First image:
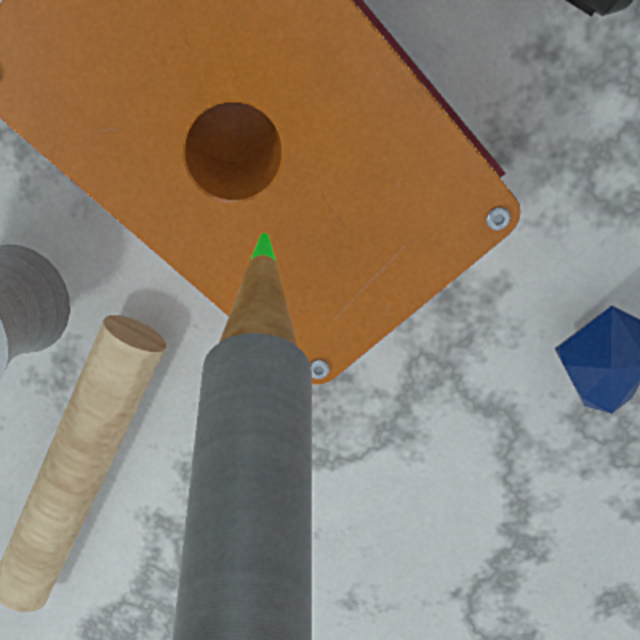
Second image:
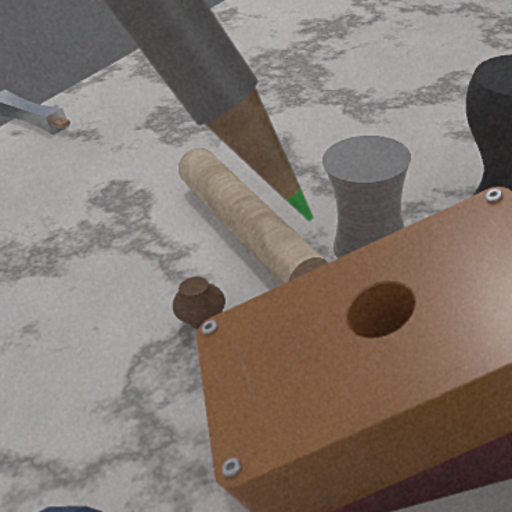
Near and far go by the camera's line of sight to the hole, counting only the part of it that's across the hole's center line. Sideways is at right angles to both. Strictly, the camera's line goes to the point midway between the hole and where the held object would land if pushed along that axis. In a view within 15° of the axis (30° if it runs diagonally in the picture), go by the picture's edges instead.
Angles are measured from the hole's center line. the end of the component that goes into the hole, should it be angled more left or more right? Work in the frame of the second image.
left

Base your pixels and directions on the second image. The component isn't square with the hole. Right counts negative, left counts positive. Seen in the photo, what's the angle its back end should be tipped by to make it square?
-7°

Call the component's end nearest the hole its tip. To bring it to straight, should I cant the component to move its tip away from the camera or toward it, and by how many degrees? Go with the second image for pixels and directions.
Tip away from the camera, 14°

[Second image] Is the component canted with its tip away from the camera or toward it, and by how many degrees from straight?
Tip toward the camera, 14°

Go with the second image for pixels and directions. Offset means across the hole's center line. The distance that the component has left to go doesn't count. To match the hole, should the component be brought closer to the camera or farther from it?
Farther

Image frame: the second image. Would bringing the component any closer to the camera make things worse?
Yes

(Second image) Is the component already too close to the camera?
Yes

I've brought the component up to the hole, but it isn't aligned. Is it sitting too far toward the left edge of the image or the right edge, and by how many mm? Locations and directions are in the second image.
The left edge, 5 mm
